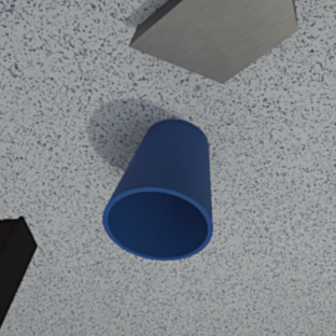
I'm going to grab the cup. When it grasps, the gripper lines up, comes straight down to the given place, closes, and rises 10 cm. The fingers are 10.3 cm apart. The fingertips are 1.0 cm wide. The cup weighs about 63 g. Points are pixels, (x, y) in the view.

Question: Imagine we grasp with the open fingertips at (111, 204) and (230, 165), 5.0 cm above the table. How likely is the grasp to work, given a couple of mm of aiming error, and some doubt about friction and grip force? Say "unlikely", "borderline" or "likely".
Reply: likely
